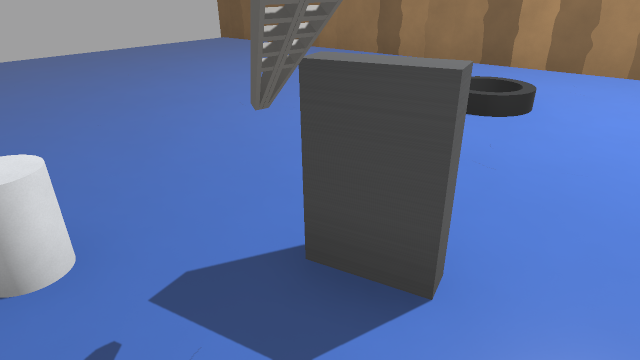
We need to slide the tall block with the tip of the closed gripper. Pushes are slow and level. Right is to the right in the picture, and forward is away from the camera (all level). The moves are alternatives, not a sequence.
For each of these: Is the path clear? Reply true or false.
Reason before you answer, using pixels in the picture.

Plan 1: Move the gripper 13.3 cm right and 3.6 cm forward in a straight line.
Path of the gripper's tip: (259, 105) to (559, 80)
Height above the table: 9.2 cm to 9.2 cm
After 4.0 cm, a finger hits the tall block at (384, 63).
Answer: false

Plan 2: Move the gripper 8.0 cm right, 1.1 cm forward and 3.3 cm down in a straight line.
Path of the gripper's tip: (259, 105) to (451, 168)
Height above the table: 9.2 cm to 5.9 cm
After 4.9 cm, a finger hits the tall block at (439, 67).
Answer: false
